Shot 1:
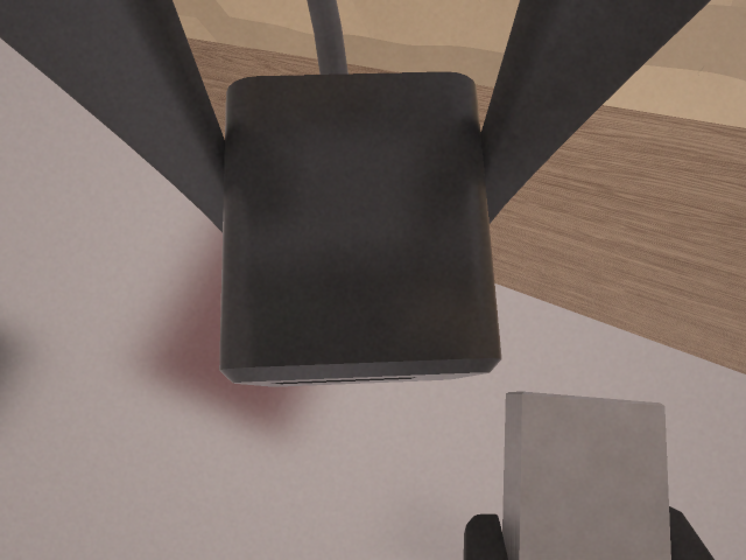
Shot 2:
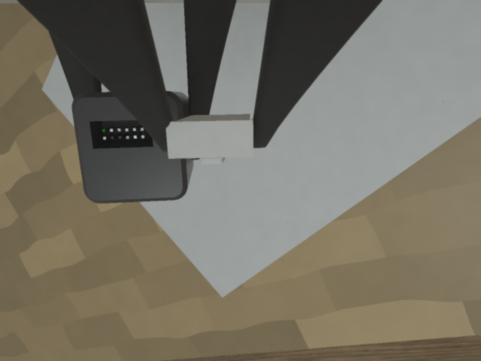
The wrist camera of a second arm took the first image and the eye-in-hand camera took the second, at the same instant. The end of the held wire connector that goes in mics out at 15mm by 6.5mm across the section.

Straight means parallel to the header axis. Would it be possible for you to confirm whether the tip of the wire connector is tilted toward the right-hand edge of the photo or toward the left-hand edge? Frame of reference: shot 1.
It is tilted toward the right-hand edge.
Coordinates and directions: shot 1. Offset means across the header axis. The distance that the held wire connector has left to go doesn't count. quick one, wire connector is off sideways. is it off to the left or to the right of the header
to the right
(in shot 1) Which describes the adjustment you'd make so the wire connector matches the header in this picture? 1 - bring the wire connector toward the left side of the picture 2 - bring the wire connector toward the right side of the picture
1
